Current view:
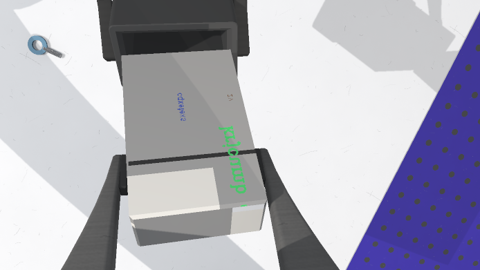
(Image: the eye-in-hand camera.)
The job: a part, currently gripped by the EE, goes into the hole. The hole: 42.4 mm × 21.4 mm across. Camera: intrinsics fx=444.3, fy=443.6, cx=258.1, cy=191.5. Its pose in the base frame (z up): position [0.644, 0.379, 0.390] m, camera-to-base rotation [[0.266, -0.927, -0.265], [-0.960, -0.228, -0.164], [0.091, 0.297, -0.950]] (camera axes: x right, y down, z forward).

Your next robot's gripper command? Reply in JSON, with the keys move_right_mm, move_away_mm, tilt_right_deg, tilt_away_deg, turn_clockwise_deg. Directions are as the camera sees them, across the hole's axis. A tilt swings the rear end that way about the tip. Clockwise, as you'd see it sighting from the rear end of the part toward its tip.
{"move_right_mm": -0.1, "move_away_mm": 8.1, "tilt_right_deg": -4, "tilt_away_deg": -6, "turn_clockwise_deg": -1}
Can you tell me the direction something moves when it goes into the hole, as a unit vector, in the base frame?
[0.51, 0.20, -0.84]
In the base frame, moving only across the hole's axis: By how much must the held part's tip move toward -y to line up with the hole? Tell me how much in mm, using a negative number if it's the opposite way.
+1
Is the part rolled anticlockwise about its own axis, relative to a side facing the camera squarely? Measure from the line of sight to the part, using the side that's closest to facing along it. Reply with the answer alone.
No
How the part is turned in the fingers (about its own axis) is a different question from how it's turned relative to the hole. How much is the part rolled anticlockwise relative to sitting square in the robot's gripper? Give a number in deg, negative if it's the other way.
0
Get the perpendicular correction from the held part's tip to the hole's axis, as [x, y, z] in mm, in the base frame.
[-6.7, -1.3, -4.4]
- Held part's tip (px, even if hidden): [178, 70]
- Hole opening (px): [177, 57]
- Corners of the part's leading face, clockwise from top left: [124, 55], [227, 49], [226, 83], [131, 89]
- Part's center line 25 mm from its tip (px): [185, 118]
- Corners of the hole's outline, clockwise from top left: [121, 35], [227, 32], [227, 76], [130, 80]
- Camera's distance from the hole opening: 20.0 cm
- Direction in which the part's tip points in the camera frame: [-0.19, -0.83, 0.53]
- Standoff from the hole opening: 21 mm
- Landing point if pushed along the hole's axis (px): [177, 39]
